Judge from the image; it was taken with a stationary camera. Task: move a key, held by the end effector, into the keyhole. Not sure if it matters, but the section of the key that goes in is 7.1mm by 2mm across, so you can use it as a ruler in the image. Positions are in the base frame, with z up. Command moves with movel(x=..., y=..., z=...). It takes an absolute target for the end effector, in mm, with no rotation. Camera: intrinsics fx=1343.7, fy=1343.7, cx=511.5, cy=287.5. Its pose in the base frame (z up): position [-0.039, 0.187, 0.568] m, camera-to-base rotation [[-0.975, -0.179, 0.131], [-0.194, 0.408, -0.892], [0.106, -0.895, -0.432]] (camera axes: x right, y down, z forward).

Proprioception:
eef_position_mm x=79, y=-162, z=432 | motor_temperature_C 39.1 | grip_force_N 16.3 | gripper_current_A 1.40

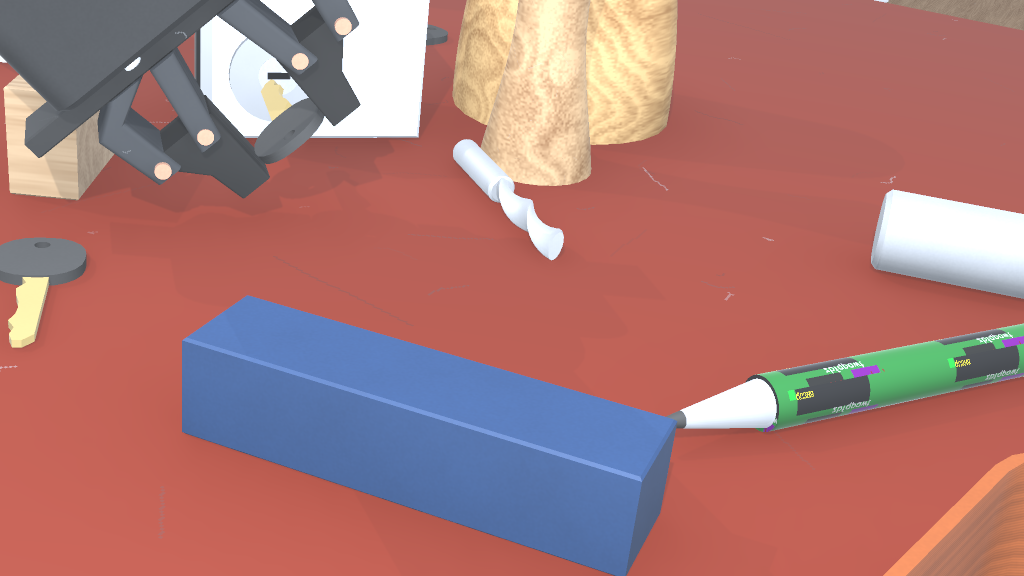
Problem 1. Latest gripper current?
1.40 A

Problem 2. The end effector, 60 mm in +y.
movel(x=79, y=-102, z=432)
